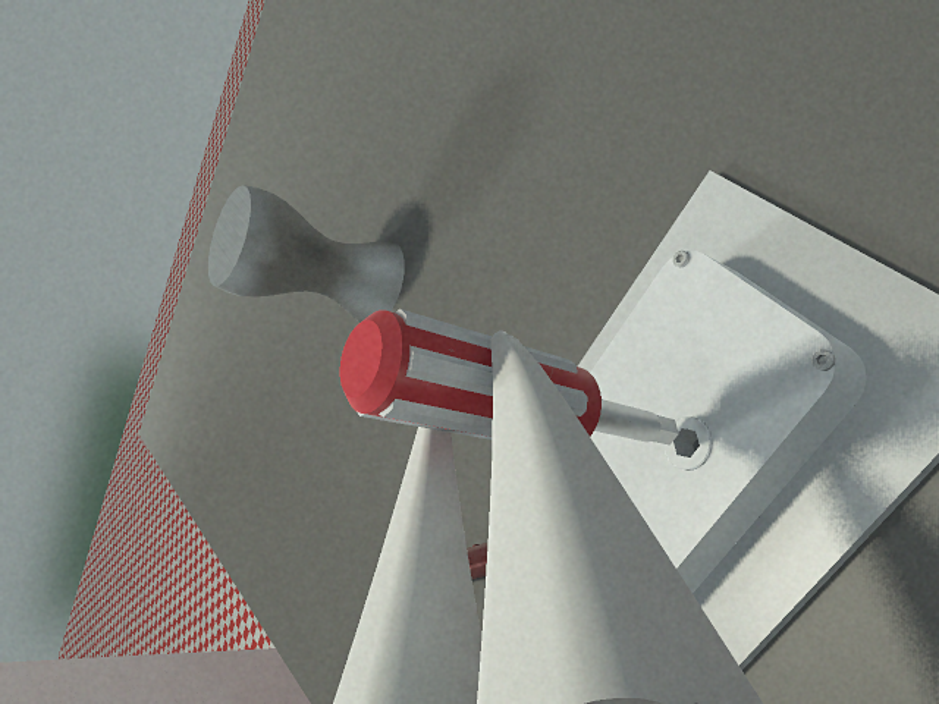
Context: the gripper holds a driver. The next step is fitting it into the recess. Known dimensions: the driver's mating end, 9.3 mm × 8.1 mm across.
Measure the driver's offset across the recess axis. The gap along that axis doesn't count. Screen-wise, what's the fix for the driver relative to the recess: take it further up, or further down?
Take it further down on the screen.
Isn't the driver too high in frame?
Yes
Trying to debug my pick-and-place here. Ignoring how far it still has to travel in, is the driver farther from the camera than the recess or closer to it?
Farther
